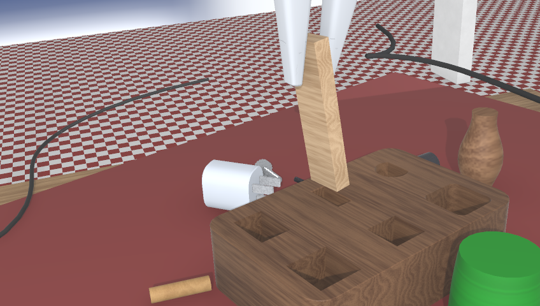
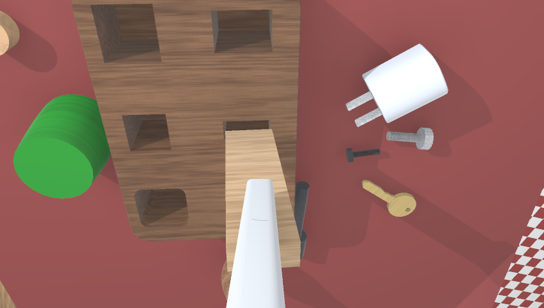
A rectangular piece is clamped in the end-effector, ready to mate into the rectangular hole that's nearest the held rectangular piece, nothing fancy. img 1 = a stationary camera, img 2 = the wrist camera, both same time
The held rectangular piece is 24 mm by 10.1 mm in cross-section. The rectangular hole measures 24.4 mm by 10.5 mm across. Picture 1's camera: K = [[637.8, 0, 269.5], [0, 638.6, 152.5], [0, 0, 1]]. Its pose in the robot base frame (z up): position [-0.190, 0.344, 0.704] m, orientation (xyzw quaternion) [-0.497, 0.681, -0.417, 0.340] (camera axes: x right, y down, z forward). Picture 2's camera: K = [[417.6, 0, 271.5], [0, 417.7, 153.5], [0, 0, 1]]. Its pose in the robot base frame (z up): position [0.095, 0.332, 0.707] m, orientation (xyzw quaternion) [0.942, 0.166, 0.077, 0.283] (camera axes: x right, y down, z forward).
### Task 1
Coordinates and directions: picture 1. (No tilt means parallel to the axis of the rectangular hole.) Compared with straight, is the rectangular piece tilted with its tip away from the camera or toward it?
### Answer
It's tilted with its tip away from the camera.

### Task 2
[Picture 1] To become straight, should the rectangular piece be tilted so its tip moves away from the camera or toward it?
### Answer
It should be tilted so its tip moves toward the camera.

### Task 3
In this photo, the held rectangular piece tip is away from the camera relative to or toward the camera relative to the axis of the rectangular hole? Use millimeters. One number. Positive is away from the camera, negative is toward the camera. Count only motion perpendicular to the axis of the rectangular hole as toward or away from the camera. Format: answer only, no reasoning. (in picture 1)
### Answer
1
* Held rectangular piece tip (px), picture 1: (330,182)
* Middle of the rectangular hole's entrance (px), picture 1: (331,195)
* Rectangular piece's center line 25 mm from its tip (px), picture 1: (324,145)
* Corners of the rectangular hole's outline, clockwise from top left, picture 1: (311,191), (324,186), (351,200), (338,205)
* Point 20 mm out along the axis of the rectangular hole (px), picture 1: (330,166)
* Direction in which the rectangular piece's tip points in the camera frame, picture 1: [0.18, 0.88, 0.45]
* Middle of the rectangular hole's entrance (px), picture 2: (247,130)
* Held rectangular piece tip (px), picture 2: (248,138)
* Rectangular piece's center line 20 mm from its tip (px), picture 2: (251,156)
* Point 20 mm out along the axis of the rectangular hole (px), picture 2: (247,150)
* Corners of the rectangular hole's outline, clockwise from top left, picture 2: (223,122), (269,120), (269,137), (225,139)
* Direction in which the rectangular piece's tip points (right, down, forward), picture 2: [-0.10, -0.45, 0.89]
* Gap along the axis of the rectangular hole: 9 mm
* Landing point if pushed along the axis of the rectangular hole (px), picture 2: (248,130)
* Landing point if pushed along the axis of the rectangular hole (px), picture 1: (330,195)

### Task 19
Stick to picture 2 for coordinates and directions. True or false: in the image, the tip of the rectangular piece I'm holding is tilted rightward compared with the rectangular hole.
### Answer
False

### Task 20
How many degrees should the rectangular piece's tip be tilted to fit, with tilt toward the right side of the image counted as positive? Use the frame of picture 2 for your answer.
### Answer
3°

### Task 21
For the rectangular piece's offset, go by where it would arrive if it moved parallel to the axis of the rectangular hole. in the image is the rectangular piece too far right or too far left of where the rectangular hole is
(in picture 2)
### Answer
too far right
